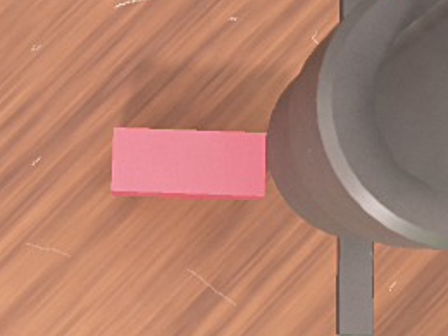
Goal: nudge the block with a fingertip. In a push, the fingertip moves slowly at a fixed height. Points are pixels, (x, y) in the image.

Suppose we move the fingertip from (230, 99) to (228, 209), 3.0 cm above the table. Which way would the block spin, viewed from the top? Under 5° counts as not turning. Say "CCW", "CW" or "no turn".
CW
